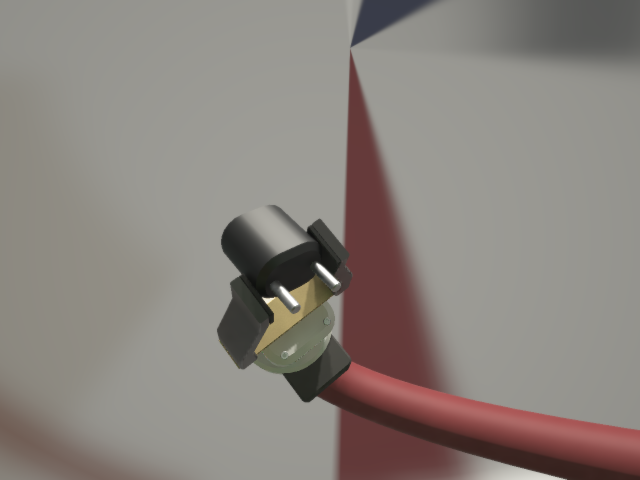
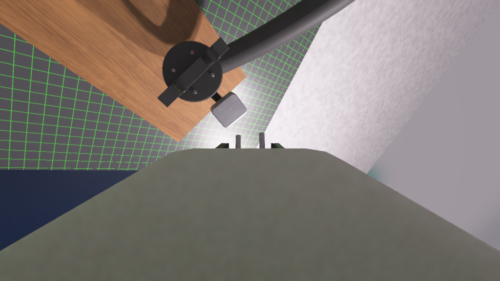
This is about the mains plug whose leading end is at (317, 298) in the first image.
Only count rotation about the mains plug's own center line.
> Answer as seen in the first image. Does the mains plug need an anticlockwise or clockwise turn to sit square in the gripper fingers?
anticlockwise
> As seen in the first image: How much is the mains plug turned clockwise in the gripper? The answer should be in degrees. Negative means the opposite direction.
17.2
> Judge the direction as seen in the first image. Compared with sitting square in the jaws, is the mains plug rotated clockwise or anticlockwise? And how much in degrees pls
clockwise, 17.2°
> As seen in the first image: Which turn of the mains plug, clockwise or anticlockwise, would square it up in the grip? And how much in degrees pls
anticlockwise, 17.2°
